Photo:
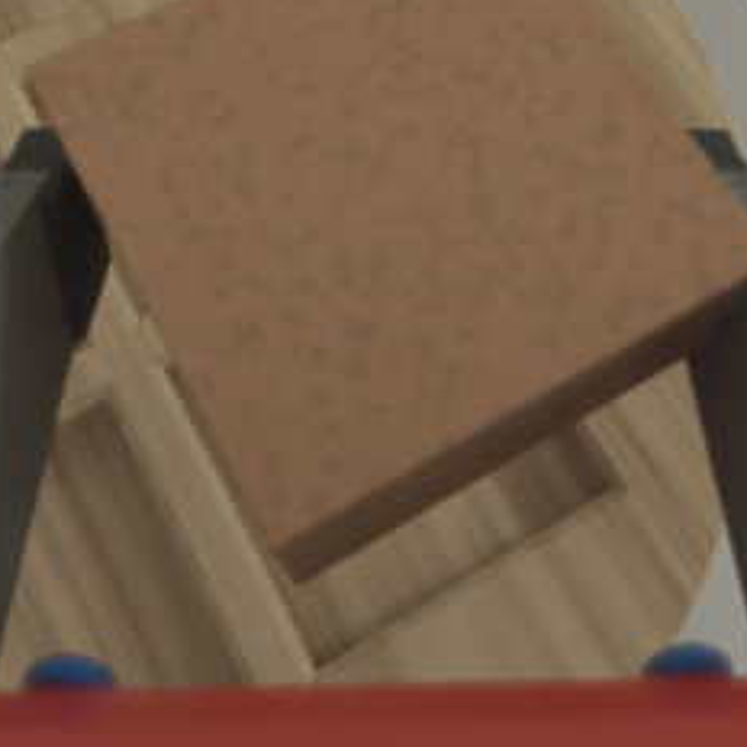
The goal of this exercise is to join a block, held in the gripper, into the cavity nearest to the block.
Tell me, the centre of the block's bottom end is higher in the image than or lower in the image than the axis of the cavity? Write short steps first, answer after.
Lower end at (390, 276), cavity at (383, 425)
Gap along the axis ≈ 63.4 mm
Pushed straight in, it lands at (387, 410)
Its miss has a component of 14.1 px up in the image
Scale that way ≈ 5.68 px/mm
Offset = 14.1 / 5.68 = 2.5 mm
=> higher

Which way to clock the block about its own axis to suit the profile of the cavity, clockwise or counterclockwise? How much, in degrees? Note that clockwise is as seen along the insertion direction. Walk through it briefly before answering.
Across its lower end, its midline runs from (191, 380) to (570, 181)
Matched to the cavity, that would run from (191, 380) to (570, 181)
So it's rolled about 0°
=> 0°

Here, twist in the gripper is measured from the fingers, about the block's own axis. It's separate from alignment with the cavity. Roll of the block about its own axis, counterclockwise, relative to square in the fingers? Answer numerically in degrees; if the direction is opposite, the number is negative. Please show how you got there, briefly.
Across its lower end, its midline runs from (191, 380) to (570, 181)
Square in the fingers, that would run from (171, 276) to (606, 275)
So it's rolled about 29° counterclockwise
=> 29
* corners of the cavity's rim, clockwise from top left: (160, 365), (441, 219), (614, 486), (314, 671)
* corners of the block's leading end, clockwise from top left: (99, 201), (463, 29), (693, 354), (298, 587)
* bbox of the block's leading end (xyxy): [99, 29, 693, 587]
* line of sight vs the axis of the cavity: 14°
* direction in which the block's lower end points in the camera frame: [-0.03, 0.40, 0.92]
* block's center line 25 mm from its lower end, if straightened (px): (392, 179)
